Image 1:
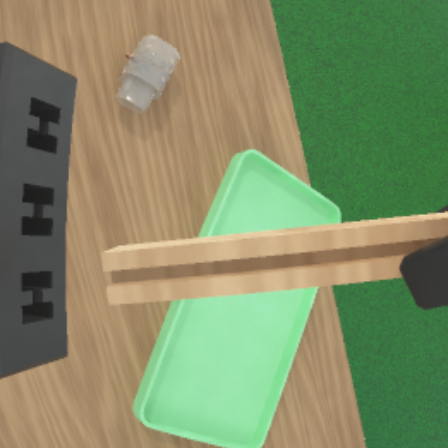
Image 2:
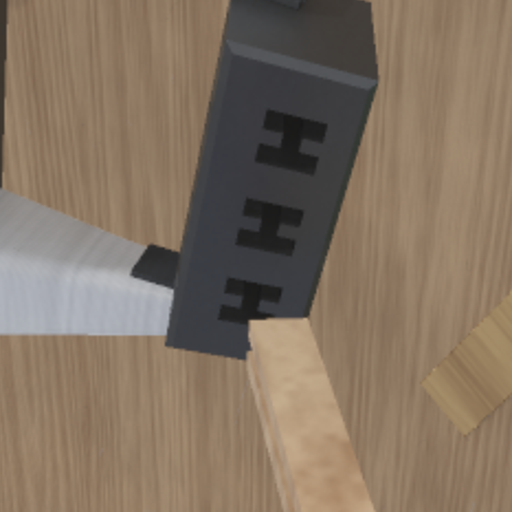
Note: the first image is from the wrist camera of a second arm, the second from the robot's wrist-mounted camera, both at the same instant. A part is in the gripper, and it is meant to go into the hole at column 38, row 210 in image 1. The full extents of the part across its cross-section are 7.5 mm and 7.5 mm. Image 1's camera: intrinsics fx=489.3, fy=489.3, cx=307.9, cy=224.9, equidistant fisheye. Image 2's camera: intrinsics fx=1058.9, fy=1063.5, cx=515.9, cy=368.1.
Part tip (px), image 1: [113, 274]
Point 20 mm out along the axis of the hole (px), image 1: [148, 210]
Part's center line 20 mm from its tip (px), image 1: [244, 262]
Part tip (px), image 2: [277, 342]
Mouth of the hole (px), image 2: [269, 227]
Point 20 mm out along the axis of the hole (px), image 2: [264, 319]
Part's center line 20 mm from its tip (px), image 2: [305, 438]
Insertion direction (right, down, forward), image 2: [-0.14, -0.65, 0.74]
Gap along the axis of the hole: 12.5 mm
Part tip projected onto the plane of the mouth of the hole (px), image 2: [279, 286]
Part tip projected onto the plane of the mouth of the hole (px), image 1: [50, 270]
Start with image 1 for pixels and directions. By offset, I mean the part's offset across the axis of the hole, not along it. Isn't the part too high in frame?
No
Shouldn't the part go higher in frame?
Yes
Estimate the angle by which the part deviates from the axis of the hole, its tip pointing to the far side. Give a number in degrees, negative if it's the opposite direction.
-10
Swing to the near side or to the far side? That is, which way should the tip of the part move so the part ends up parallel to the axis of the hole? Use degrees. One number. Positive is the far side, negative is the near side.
10
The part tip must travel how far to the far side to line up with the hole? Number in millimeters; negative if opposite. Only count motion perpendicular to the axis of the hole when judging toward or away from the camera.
-3.4
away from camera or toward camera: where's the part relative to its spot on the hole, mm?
away from camera, 3.4 mm
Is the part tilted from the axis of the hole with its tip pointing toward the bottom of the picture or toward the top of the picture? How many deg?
7 degrees down
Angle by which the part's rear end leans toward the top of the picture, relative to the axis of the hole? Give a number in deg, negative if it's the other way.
7
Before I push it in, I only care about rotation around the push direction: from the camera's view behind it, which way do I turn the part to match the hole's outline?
Clockwise
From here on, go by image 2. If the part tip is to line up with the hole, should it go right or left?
Left
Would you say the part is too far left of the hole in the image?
No
